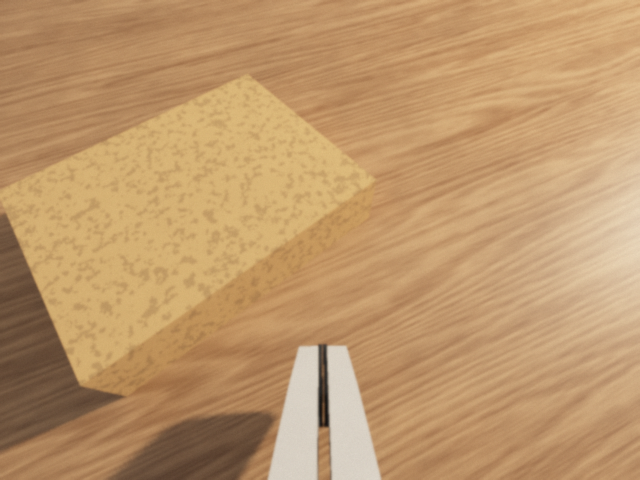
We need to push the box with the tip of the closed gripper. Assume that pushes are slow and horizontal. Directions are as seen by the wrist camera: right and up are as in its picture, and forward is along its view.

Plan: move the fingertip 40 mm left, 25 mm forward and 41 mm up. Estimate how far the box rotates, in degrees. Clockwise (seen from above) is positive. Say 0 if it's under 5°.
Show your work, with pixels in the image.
The push goes from (322, 358) to (217, 226).
In the image, it goes mostly up.
The center of mass is at (198, 205). Projected to the push's height, it's at (196, 201).
The push's line passes through the center of mass.
Pushing up, through the center of mass, slides it with almost no turn.
Answer: 0

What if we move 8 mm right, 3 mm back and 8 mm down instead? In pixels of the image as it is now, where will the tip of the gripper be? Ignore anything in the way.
(350, 388)

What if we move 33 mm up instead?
(323, 248)
